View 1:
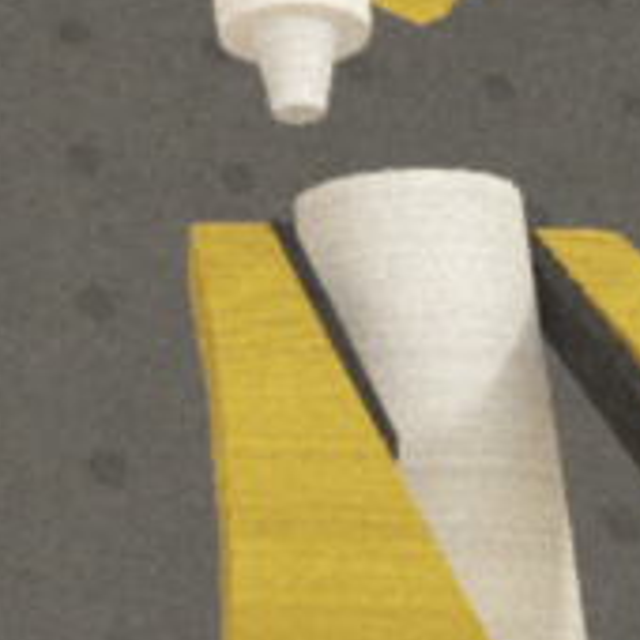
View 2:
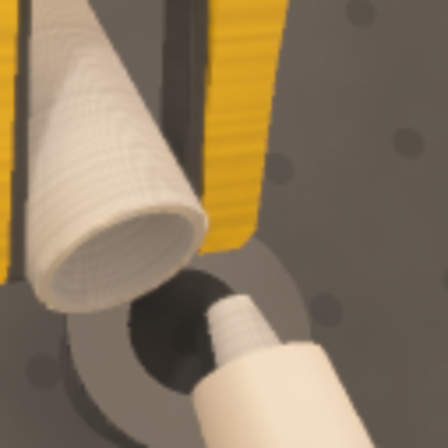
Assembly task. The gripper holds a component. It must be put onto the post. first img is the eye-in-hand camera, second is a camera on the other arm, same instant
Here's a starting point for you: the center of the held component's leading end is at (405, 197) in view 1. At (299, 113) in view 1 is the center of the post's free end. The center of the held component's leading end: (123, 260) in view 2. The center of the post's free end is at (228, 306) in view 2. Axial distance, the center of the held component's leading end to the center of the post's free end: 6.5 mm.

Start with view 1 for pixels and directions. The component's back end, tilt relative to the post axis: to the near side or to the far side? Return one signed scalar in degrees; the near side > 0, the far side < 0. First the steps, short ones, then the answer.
Leading end at (405, 197)
20 mm back along its center line: (435, 449)
If it were straight, that would be at (429, 444)
The difference has a component of 7.0 px to the far side
At about 3.15 px/mm, that's 7.0 / 3.15 = 2.2 mm
Its back end leans asin(2.2 / 20) = 6° that way, so its leading end points to the near side
Final answer: -6
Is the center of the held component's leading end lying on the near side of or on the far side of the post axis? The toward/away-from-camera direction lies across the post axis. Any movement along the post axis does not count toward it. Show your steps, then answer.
View 1: leading end at (405, 197), post at (299, 113)
View 2: leading end at (123, 260), post at (228, 306)
Let g be the gap along the axis, d the offset away from view 1's camera, and s the offset to the right in view 1
s ≈ 8.1 mm
In view 1 it looks 7.1 mm out along the axis: 0.92 g + 0.39 d - 0.01 s = 7.1
In view 2 it looks -7.6 mm across the axis (right is positive): -0.77 d - 0.63 s = -7.6
Solving: g = 6.4 mm, d = 3.2 mm
Final answer: Far side
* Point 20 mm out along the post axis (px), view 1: (314, 349)
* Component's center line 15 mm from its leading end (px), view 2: (61, 140)
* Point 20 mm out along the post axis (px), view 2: (156, 132)
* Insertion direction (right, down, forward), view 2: [0.25, 0.82, -0.51]
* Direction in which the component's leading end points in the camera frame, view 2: [0.32, 0.75, -0.57]
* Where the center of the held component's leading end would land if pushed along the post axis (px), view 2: (146, 320)
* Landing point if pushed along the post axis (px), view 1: (398, 125)
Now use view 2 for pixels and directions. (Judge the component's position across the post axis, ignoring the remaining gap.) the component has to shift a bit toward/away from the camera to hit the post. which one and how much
away, 4.0 mm
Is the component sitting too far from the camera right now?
No
